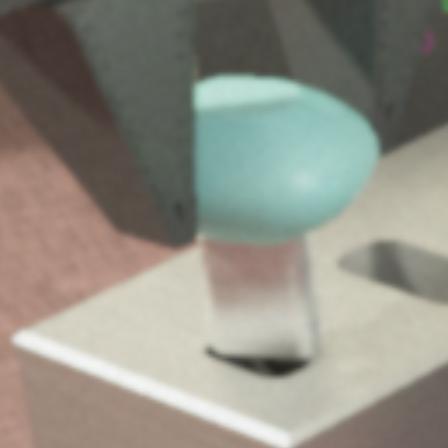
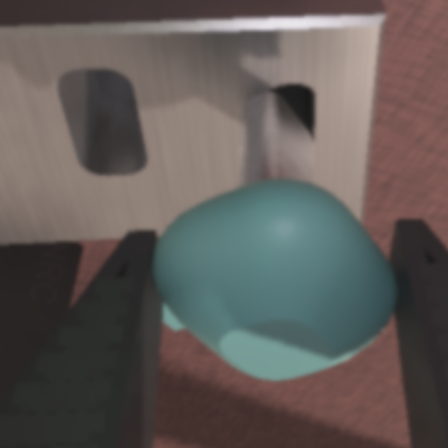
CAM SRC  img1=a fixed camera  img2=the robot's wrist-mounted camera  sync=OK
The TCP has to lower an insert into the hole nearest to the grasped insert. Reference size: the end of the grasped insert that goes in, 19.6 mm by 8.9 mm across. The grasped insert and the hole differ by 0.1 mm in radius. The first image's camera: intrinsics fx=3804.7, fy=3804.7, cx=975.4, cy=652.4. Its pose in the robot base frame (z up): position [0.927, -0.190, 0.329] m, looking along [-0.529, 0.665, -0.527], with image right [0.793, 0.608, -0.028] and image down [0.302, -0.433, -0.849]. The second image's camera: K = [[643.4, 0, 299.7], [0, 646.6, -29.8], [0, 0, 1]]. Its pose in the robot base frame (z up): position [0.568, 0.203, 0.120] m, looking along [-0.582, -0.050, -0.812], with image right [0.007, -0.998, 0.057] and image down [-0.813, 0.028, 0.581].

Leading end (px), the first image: [267, 346]
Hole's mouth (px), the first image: [257, 356]
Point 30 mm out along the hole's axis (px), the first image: [234, 199]
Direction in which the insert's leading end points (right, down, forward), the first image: [-0.01, 0.86, 0.52]
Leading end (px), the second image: [278, 122]
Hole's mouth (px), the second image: [291, 118]
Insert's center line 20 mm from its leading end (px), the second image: [278, 202]
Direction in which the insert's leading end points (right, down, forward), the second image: [-0.03, -0.57, 0.82]
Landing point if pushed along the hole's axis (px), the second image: [278, 119]
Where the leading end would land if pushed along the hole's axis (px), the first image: [267, 349]
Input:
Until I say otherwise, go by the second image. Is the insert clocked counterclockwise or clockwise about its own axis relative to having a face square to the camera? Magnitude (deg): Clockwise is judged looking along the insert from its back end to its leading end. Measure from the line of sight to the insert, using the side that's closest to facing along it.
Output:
28.6° counterclockwise
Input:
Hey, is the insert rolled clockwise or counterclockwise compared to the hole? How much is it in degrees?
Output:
27.8° counterclockwise
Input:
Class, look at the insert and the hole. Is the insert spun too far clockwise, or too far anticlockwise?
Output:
anticlockwise
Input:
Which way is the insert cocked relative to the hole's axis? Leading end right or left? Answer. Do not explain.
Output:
Right
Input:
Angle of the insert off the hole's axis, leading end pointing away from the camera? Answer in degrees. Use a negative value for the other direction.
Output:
1.2
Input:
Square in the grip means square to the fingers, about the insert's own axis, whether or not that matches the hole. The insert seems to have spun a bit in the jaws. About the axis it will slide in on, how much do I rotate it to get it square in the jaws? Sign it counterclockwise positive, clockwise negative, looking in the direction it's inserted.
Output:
-27.7°
